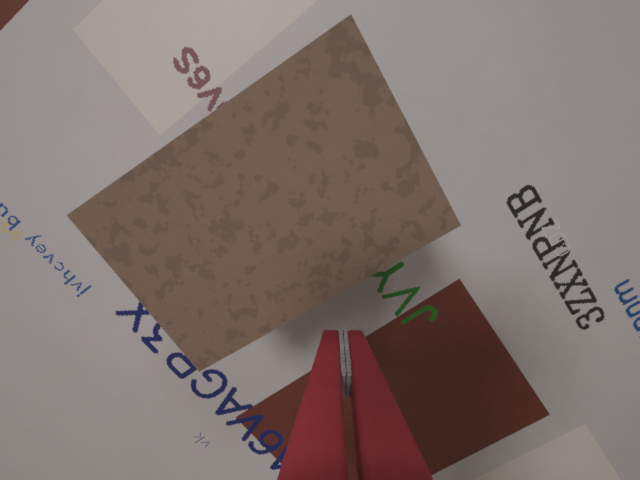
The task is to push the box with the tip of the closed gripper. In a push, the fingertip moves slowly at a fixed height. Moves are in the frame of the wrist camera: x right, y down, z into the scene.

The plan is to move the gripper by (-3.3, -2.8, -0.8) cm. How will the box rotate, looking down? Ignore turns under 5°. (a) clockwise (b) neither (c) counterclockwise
a

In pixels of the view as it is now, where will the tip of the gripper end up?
(240, 258)

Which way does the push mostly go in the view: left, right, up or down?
left

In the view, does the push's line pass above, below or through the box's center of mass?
Below it
